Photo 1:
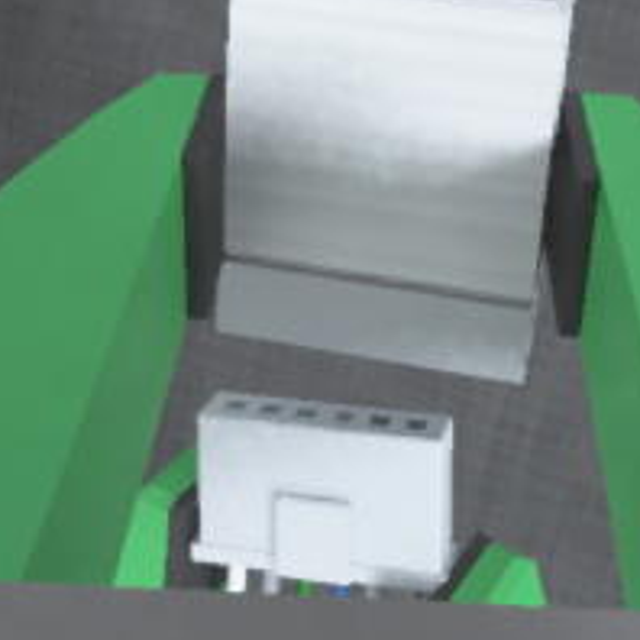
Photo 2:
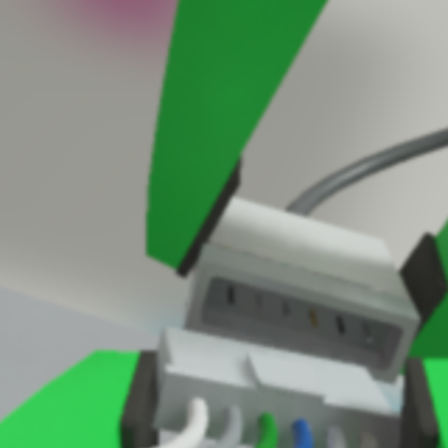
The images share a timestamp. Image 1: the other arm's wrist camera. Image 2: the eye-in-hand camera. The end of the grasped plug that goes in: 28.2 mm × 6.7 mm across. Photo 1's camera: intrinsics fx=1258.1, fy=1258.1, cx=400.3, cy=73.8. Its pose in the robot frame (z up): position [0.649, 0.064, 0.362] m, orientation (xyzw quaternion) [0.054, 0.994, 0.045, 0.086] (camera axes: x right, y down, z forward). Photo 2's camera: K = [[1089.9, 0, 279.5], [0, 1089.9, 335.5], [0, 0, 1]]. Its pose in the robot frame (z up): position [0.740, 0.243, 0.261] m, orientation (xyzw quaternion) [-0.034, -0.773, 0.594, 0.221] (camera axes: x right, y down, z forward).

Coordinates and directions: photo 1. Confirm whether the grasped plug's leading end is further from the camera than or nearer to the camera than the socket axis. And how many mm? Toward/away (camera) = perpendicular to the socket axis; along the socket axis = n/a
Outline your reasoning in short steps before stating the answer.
Photo 1: leading end at [324, 414], socket at [377, 333]
Photo 2: leading end at [260, 370], socket at [302, 324]
Let g be the gap along the axis, d the offset away from photo 1's camera, and s the offset to the right in photo 1
s ≈ -5.1 mm
In photo 1 it looks 9.4 mm out along the axis: 0.89 g - 0.46 d - 0.01 s = 9.4
In photo 2 it looks 4.8 mm out along the axis: 0.38 g + 0.71 d + 0.59 s = 4.8
Solving: g = 12.7 mm, d = 4.2 mm
Answer: further, 4.2 mm
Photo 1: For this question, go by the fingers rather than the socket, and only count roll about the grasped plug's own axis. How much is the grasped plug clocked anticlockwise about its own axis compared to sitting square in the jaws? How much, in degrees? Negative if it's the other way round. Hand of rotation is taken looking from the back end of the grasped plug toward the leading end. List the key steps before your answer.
Across its leading end, its midline runs from [206, 402] to [447, 428]
Square in the fingers, that would run from [220, 390] to [438, 441]
So it's rolled about 14° clockwise
Answer: -14
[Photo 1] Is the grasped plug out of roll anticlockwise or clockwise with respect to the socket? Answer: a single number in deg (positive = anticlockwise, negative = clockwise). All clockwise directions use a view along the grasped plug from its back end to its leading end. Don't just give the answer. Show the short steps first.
Across its leading end, its midline runs from [206, 402] to [447, 428]
Matched to the socket, that would run from [205, 403] to [448, 427]
So it's rolled about 1° anticlockwise
Answer: +1
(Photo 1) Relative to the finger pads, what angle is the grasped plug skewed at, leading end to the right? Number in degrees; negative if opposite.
-10
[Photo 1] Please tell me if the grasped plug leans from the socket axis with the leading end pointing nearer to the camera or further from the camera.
further
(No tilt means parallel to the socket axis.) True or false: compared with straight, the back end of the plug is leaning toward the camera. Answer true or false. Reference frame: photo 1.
true
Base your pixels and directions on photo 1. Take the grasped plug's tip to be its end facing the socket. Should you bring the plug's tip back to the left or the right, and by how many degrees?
The right, 4°
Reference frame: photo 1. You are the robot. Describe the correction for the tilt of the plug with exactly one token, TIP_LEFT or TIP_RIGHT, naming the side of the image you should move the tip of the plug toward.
TIP_RIGHT
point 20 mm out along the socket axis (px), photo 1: [364, 495]
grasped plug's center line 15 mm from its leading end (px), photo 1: [324, 537]
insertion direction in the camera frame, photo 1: [0.08, -0.96, -0.27]
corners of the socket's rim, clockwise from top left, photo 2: [211, 274], [405, 327], [388, 373], [197, 322]
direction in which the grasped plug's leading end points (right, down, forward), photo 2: [-0.17, -0.32, 0.93]
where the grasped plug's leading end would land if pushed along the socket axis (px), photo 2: [257, 333]
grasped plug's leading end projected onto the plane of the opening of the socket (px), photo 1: [332, 312]
